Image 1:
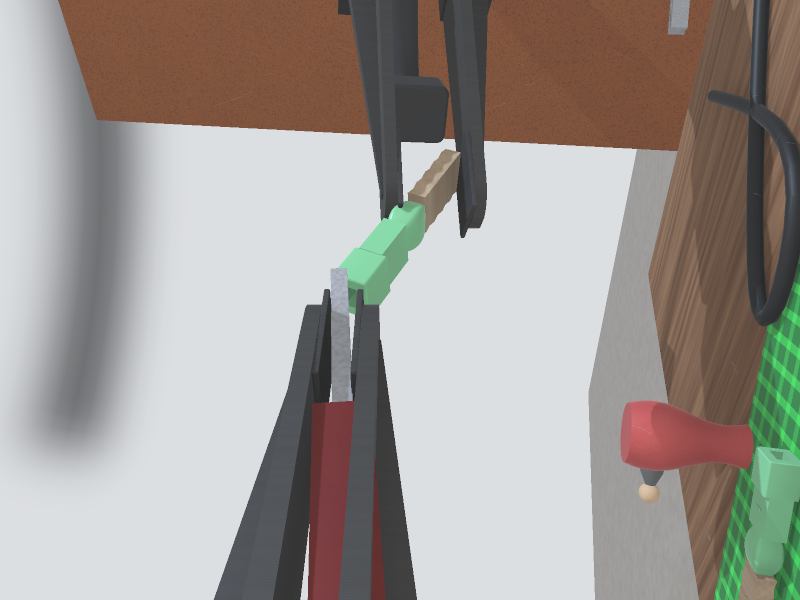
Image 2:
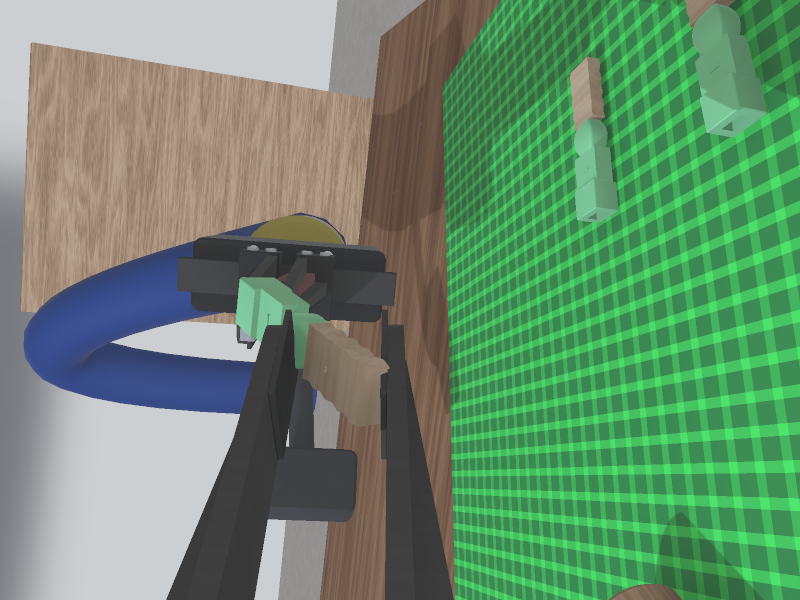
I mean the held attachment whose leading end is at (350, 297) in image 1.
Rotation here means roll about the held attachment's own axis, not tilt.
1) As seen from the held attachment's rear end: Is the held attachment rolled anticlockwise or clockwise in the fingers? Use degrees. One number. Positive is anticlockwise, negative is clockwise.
-9.9

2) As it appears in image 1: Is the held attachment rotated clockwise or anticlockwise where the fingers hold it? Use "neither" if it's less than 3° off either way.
Anticlockwise

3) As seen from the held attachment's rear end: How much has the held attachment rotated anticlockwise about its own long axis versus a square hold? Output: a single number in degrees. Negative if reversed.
-9.9
